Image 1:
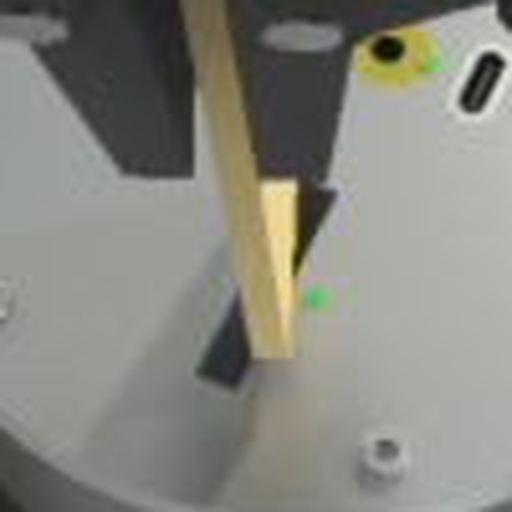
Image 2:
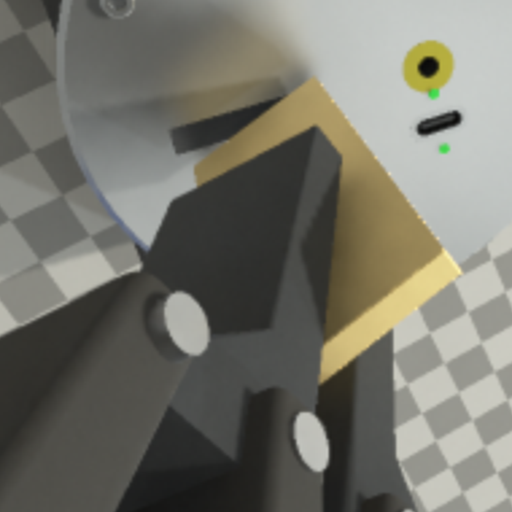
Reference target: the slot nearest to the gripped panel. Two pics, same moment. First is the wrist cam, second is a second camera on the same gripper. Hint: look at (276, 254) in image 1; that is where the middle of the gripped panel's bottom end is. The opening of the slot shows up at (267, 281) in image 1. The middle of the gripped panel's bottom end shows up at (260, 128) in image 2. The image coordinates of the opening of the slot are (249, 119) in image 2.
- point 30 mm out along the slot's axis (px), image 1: (253, 100)
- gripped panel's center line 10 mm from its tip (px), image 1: (267, 197)
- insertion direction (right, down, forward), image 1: [-0.01, 0.37, 0.93]
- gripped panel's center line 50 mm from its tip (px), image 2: (318, 263)
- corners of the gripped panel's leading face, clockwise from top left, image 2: (193, 166), (314, 75), (326, 91), (206, 181)
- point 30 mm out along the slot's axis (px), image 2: (279, 195)
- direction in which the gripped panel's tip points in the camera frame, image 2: [-0.31, -0.29, 0.91]
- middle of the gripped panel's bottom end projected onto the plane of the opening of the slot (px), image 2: (257, 120)
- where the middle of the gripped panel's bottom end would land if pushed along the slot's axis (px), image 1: (277, 273)
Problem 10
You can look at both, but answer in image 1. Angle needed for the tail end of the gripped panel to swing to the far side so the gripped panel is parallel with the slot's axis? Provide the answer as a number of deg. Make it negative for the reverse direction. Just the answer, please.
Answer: -1
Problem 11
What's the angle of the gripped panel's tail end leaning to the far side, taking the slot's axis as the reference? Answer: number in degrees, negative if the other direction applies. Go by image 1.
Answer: 1
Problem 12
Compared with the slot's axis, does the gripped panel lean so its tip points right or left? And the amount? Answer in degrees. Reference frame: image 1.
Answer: right, 3°
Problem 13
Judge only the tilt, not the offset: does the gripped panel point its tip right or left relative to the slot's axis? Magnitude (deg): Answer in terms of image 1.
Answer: right, 3°
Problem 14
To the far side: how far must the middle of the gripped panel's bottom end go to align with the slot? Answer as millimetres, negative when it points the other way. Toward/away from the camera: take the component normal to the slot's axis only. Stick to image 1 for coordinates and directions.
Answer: -1
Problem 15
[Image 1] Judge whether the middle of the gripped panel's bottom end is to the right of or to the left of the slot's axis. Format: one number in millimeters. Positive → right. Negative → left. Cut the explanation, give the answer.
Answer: 1
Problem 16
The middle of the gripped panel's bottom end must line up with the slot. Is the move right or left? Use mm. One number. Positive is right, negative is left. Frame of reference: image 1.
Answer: -1
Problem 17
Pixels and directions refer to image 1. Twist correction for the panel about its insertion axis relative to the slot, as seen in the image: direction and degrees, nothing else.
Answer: clockwise 22°
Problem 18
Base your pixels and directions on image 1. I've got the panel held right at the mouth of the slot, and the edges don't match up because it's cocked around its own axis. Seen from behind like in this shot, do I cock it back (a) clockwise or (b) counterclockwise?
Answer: a
